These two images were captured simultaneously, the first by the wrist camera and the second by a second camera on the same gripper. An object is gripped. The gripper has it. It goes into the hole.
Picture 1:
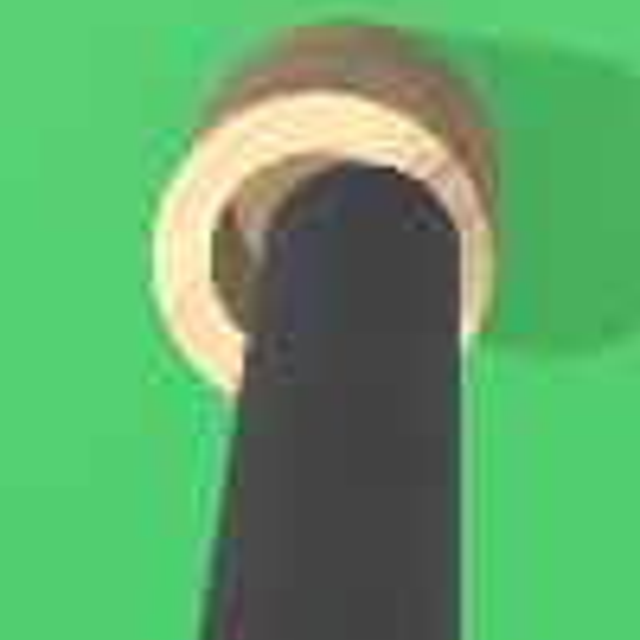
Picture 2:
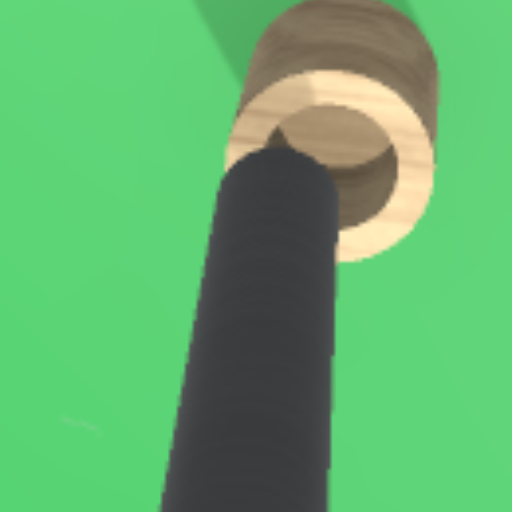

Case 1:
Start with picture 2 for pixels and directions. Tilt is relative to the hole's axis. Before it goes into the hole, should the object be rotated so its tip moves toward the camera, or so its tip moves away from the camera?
It should be rotated so its tip moves toward the camera.
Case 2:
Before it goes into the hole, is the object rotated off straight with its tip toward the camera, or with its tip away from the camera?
It's rotated with its tip away from the camera.
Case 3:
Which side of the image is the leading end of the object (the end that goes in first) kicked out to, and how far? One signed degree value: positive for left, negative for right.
2°
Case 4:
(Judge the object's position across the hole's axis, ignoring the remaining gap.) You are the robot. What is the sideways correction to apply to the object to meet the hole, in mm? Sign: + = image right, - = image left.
+3 mm
